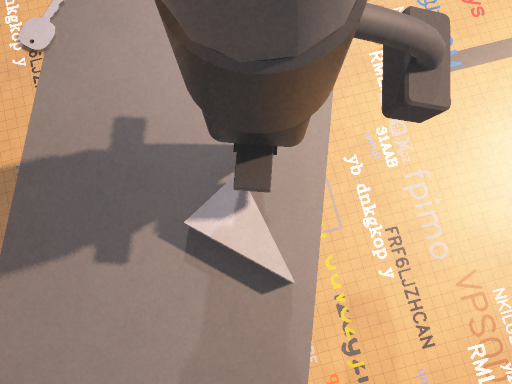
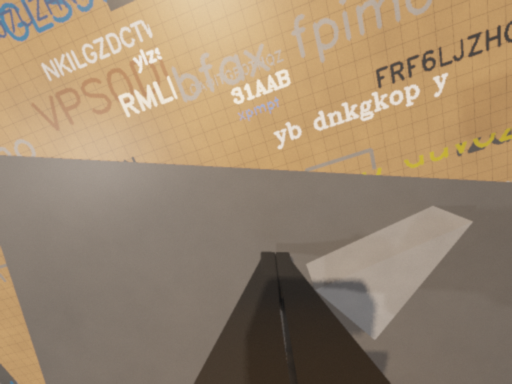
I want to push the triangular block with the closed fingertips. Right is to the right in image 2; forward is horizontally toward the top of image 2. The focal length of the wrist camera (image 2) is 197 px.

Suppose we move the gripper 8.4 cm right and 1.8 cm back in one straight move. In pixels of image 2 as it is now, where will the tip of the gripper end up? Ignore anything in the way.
(401, 283)

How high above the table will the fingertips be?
1.1 cm

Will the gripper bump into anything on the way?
Yes
